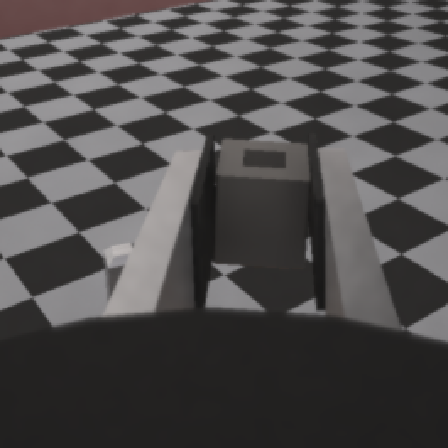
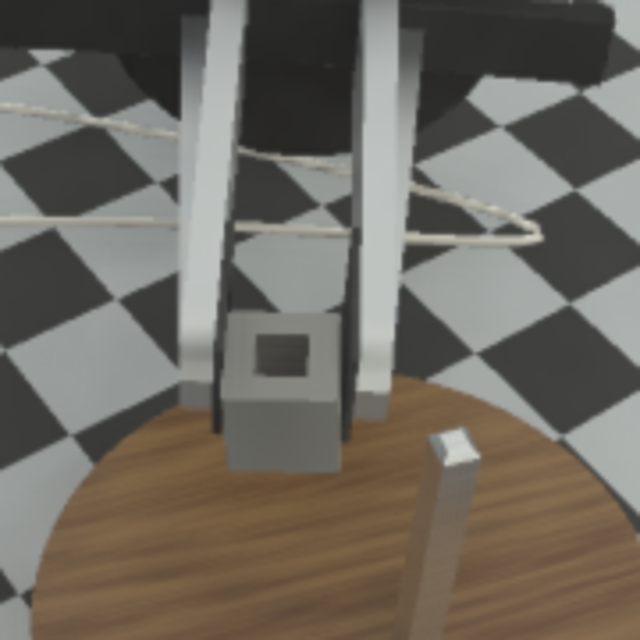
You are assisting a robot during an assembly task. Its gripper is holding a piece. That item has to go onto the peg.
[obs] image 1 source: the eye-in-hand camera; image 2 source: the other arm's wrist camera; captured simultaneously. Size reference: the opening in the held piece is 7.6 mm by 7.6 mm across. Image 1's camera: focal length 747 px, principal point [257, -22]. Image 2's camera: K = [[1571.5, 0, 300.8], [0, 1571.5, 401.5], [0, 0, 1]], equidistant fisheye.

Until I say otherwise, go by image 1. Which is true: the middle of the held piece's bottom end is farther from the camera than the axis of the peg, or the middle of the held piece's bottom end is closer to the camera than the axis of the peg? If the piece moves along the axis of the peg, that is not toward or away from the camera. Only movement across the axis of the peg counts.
Closer
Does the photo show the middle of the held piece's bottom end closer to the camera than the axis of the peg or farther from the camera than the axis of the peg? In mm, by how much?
Closer, 3.1 mm
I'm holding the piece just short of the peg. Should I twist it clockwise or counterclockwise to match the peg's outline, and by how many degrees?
Counterclockwise, 21 degrees.
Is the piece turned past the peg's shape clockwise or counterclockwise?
clockwise
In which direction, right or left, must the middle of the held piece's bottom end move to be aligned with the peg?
Left
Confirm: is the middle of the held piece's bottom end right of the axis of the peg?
Yes
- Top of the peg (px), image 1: [122, 249]
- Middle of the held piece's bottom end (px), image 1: [259, 243]
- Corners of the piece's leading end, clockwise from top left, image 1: [218, 219], [302, 224], [305, 270], [211, 264]
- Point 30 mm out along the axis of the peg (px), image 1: [112, 96]
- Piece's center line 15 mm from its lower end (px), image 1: [264, 167]
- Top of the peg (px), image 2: [455, 440]
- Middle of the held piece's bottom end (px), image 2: [285, 428]
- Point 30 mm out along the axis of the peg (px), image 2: [482, 299]
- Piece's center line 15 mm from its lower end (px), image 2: [281, 363]
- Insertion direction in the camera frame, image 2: [-0.05, 0.65, 0.75]
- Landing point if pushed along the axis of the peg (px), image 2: [285, 432]
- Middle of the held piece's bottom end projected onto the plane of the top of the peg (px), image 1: [259, 248]
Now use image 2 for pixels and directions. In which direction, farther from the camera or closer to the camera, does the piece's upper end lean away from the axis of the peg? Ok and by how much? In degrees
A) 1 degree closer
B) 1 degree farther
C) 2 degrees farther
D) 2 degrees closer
D
